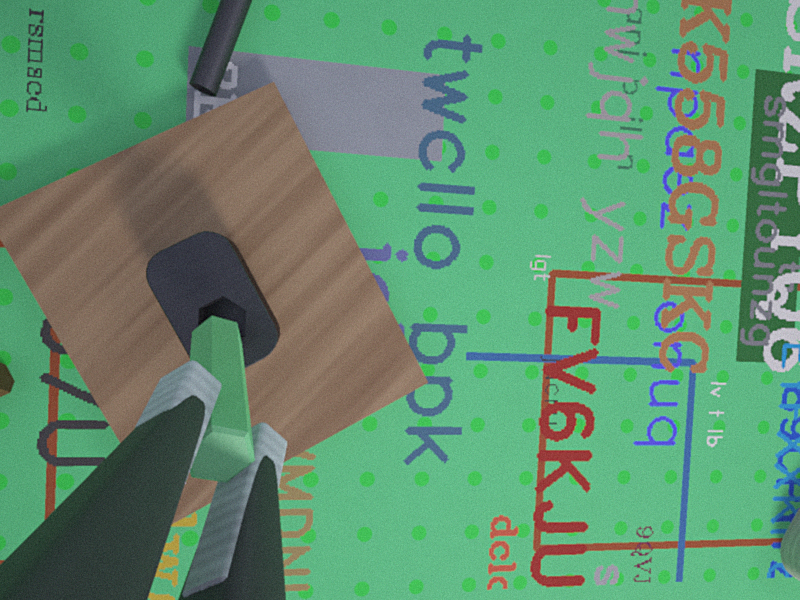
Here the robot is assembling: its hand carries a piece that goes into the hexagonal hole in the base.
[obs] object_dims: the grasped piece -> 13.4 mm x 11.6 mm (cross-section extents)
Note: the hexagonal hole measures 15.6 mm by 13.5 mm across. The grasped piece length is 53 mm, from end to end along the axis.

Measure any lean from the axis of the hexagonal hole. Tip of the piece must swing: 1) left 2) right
2

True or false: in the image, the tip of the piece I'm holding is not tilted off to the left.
False

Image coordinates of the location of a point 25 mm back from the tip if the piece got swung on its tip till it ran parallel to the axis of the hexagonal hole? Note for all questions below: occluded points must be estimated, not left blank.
(198, 348)

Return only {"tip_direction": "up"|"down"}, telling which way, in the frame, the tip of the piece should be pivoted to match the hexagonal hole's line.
{"tip_direction": "down"}

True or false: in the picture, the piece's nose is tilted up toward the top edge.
True

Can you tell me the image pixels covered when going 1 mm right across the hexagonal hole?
3.5

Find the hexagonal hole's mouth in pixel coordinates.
(222, 322)

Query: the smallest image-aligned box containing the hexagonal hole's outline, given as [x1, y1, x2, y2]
[197, 297, 246, 347]

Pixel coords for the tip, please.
(217, 336)

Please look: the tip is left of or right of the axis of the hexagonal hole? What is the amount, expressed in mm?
0.6 mm right

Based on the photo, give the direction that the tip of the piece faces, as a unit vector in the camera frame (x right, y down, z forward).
[-0.30, -0.35, 0.89]

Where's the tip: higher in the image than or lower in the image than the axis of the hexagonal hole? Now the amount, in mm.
3.1 mm lower

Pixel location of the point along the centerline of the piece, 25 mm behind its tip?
(218, 381)

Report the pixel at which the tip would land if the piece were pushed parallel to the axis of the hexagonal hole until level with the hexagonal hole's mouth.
(224, 332)

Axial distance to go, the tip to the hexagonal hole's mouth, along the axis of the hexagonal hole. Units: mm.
Hard to tell from nearly end-on: roughly 0 to 17 mm. A look from the side would settle it.

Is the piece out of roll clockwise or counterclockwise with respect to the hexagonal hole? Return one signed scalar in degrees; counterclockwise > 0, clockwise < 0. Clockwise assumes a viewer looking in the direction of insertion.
+13

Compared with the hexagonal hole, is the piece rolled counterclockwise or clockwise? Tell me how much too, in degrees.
13 degrees counterclockwise
